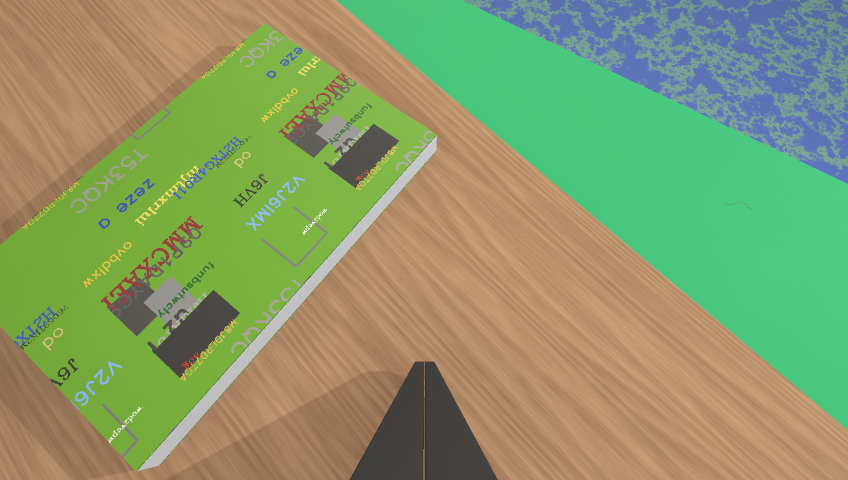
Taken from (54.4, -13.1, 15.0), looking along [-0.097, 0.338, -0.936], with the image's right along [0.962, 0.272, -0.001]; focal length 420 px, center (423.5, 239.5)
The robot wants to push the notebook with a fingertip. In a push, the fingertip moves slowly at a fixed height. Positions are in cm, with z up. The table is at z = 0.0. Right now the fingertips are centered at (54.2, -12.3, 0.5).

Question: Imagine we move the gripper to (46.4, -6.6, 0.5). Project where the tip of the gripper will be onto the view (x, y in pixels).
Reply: (274, 168)

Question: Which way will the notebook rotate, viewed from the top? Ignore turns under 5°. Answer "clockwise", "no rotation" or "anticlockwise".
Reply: anticlockwise
